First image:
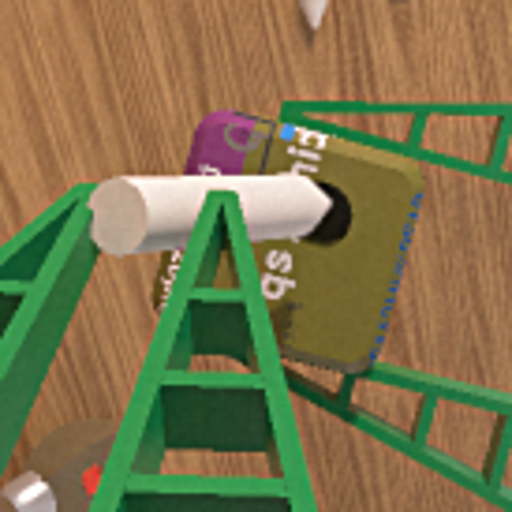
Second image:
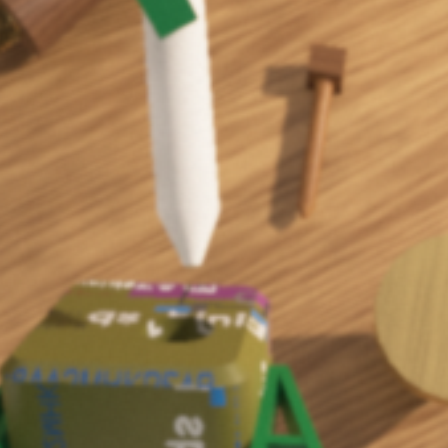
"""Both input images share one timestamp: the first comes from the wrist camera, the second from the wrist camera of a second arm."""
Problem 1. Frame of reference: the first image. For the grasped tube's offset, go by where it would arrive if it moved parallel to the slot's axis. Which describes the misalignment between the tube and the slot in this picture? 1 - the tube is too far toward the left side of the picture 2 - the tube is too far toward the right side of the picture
2
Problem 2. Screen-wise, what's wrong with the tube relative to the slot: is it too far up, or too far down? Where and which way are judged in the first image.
It's too far up on the screen.
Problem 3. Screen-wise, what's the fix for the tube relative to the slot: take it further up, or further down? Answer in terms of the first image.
Take it further down on the screen.
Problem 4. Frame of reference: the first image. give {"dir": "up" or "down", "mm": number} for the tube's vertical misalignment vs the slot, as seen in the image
{"dir": "up", "mm": 3}
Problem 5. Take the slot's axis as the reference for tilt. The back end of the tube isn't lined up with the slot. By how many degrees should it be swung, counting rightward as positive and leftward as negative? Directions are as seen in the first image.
+27°
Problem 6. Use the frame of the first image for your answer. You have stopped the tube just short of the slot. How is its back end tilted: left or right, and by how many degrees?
Left, 27°
